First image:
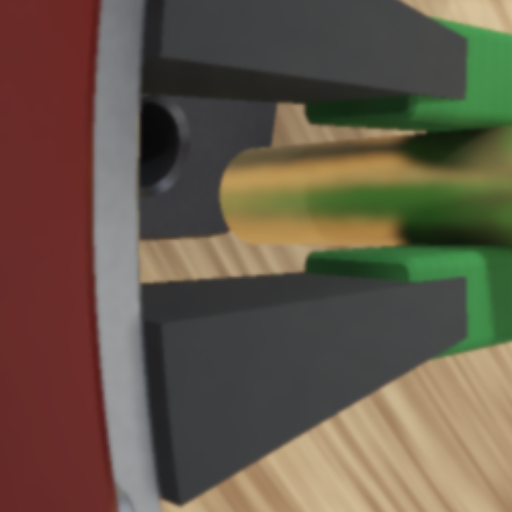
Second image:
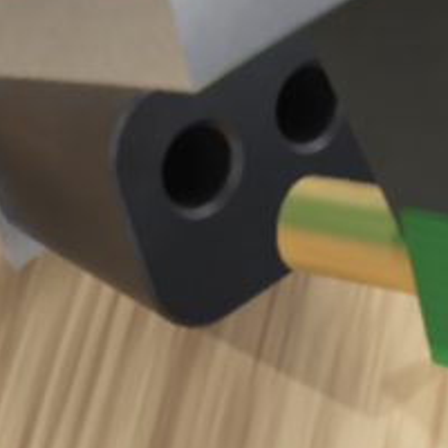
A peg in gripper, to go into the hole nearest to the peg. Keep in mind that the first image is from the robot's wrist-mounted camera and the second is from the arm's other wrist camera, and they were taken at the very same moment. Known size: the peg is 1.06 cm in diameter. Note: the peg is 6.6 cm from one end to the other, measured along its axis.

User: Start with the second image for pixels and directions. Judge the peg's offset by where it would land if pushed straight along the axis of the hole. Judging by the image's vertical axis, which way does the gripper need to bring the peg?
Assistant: Up
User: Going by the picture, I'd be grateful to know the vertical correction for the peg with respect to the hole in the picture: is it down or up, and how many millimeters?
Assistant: Up, 1 mm
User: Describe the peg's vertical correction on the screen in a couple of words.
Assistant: Move it up
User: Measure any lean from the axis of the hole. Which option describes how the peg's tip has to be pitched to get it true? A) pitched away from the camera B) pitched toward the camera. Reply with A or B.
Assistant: A
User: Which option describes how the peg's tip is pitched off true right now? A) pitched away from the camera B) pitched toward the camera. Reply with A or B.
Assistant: B
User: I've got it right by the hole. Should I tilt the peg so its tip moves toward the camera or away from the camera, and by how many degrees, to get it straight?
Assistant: Tip away from the camera, 9°
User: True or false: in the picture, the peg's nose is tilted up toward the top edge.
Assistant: False
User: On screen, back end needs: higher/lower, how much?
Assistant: Lower, 9°
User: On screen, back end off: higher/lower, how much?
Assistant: Higher, 9°
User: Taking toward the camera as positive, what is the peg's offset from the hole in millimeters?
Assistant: 1 mm
